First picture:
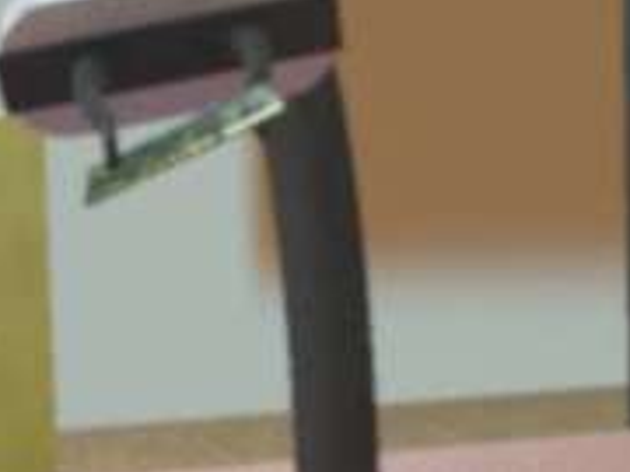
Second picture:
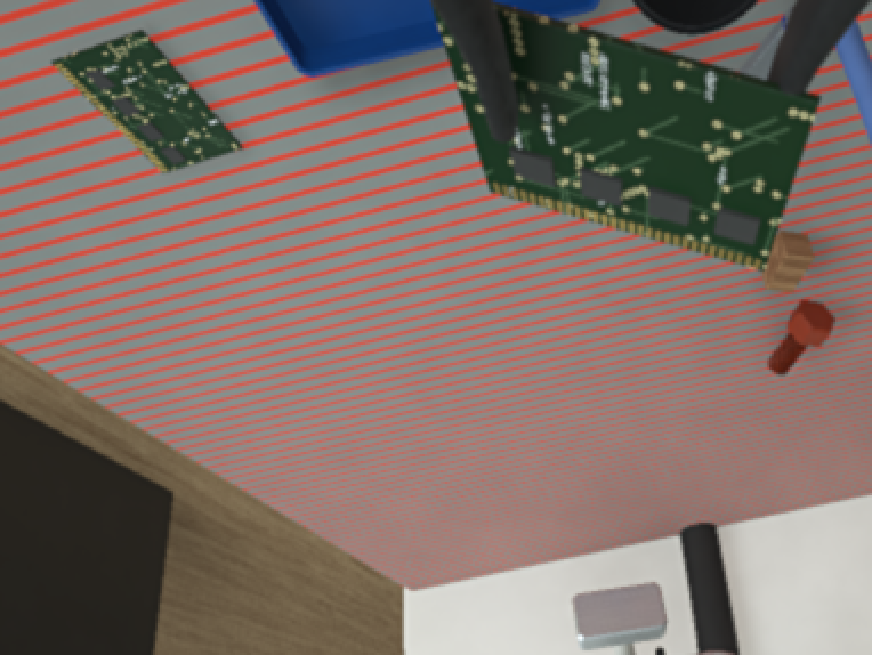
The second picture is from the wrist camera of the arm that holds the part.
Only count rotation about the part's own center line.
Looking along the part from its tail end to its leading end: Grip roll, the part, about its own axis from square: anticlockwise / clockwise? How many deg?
Clockwise, 15°
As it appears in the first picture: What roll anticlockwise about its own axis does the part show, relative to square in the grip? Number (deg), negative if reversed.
15
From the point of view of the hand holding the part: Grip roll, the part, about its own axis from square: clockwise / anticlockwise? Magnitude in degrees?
Clockwise, 15°
